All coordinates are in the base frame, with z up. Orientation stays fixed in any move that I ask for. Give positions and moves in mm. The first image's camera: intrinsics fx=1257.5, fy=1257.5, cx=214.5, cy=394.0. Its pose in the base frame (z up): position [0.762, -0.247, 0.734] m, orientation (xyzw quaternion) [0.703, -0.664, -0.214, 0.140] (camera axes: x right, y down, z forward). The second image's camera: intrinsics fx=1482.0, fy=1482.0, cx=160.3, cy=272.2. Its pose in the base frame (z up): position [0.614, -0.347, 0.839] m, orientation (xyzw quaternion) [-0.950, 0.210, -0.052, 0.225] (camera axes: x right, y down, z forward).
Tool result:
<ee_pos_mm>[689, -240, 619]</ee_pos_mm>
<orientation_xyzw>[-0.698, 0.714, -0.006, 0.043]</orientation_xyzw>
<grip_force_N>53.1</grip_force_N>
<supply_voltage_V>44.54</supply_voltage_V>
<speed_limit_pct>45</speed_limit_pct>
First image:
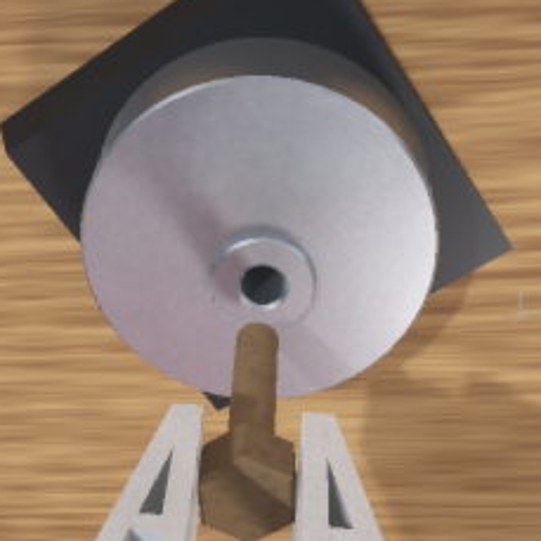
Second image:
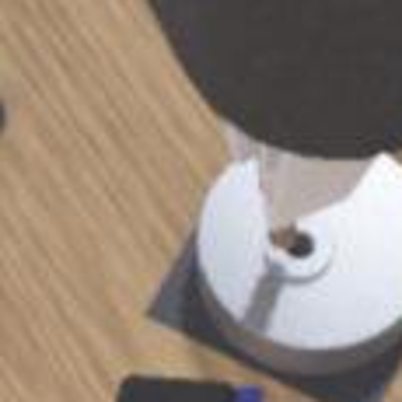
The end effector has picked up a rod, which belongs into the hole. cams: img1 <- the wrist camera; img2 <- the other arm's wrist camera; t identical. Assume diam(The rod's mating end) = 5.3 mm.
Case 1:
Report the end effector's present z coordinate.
619
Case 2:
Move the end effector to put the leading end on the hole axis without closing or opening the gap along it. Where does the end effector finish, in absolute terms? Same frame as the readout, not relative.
[693, -240, 619]
